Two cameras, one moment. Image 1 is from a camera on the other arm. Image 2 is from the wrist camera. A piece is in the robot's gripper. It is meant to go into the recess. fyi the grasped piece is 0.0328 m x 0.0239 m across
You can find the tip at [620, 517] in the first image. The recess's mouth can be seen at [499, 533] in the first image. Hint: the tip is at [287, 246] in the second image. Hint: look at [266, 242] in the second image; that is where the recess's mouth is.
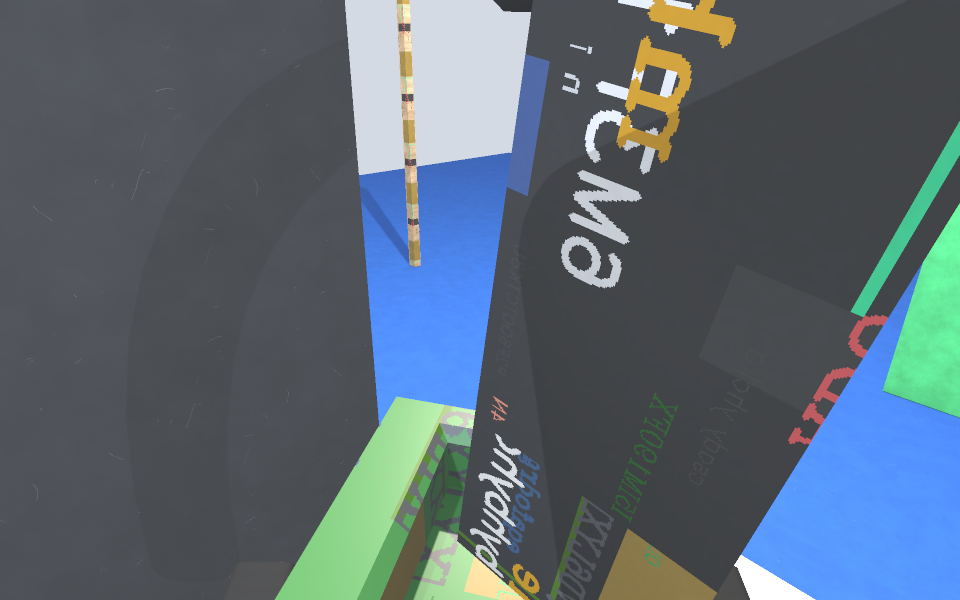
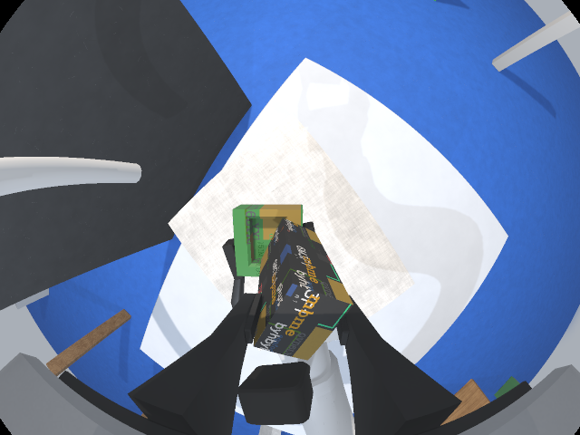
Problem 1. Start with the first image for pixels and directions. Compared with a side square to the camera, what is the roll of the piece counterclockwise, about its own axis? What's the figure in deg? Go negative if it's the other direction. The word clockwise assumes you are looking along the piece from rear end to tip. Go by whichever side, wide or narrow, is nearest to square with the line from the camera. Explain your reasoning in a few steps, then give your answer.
Across its tip, its midline runs from [541, 460] to [714, 584]
Square to the camera, that would run from [531, 473] to [720, 566]
So it's rolled about 13° clockwise
Answer: -13
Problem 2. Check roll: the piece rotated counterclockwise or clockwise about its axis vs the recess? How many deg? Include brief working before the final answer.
Across its tip, its midline runs from [541, 460] to [714, 584]
Matched to the recess, that would run from [524, 490] to [721, 545]
So it's rolled about 26° clockwise
Answer: clockwise, 26°
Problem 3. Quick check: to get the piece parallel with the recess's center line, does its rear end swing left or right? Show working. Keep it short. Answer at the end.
Tip at [620, 517]
50 mm back along its center line: [785, 99]
If it were straight, that would be at [700, 82]
The difference has a component of 77.6 px right
At about 13.88 px/mm, that's 77.6 / 13.88 = 5.6 mm
Its rear end leans asin(5.6 / 50) = 6° that way, so its tip points left
Answer: left
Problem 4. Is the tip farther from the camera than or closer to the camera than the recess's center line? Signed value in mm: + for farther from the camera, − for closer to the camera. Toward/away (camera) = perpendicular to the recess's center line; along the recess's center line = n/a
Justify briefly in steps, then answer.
The first image: tip at [620, 517], recess at [499, 533]
The second image: tip at [287, 246], recess at [266, 242]
Let g be the gap along the axis, d the offset away from the first image's camera, and s the offset to the right in the first image
s ≈ 14.8 mm
In the first image it looks 2.6 mm out along the axis: 0.63 g + 0.77 d - 0.11 s = 2.6
In the second image it looks -3.4 mm out along the axis: 0.35 g - 0.84 d - 0.42 s = -3.4
Solving: g = 7.2 mm, d = -0.4 mm
Answer: -0.4
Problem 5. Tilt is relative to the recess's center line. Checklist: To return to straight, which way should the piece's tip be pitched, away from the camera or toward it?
The tip should be pitched 4° toward the camera.
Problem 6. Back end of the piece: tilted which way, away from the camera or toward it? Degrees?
Toward the camera, 4°
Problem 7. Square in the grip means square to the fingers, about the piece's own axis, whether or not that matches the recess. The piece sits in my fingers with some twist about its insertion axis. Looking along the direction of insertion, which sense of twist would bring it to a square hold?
Counterclockwise
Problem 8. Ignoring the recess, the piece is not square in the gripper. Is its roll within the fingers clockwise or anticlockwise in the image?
Clockwise
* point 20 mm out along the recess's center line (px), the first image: [503, 415]
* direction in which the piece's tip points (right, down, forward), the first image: [-0.10, 0.82, 0.56]
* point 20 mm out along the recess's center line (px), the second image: [262, 253]
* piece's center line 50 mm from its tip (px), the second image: [295, 290]
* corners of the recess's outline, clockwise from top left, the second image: [248, 219], [284, 219], [284, 265], [250, 264]
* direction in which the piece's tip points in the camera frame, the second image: [-0.09, -0.31, 0.95]
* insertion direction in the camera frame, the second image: [0.03, -0.24, 0.97]
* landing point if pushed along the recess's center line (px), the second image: [288, 243]
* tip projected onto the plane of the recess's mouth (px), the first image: [613, 556]
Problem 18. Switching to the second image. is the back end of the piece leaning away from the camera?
yes
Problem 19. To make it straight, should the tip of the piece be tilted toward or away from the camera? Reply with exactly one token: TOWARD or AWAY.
AWAY
